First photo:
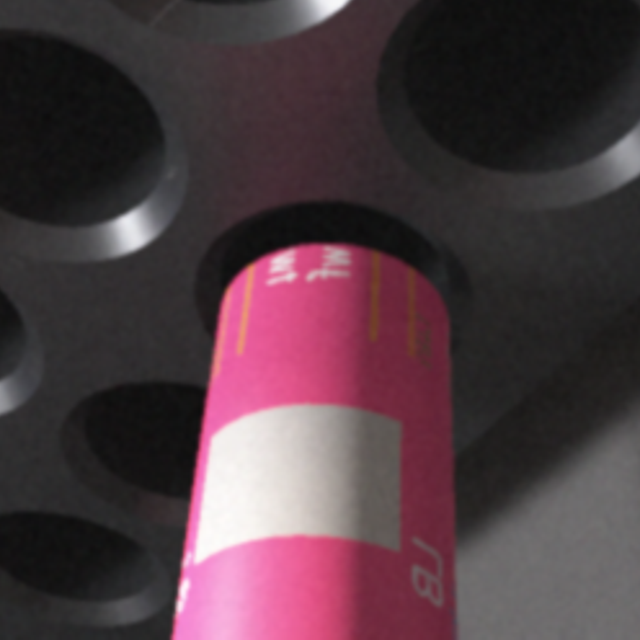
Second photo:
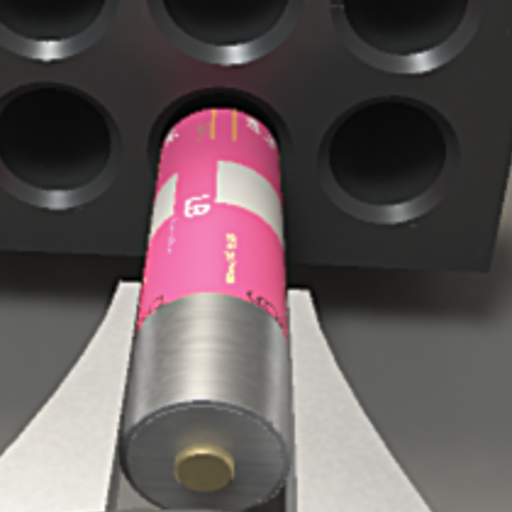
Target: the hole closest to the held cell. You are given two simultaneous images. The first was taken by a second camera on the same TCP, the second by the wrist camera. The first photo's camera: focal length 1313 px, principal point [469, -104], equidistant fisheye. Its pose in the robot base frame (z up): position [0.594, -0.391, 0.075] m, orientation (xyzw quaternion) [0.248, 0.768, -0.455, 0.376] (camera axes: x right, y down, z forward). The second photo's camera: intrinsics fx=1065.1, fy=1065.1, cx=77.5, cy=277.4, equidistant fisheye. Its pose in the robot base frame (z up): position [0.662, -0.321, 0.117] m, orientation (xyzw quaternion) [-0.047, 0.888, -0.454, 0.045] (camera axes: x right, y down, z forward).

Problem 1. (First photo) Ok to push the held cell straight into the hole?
Yes. It's lined up and straight, so guide it straight in.
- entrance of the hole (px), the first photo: [333, 304]
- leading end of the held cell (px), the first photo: [335, 323]
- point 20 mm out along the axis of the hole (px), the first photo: [321, 500]
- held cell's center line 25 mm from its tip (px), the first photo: [319, 582]
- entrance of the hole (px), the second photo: [220, 153]
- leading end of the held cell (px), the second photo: [220, 161]
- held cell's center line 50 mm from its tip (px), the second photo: [210, 372]
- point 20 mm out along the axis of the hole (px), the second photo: [217, 222]
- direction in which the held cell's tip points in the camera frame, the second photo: [0.13, -0.58, 0.80]
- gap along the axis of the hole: 2 mm
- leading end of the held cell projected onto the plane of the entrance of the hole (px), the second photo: [220, 154]
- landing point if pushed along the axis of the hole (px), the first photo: [336, 305]
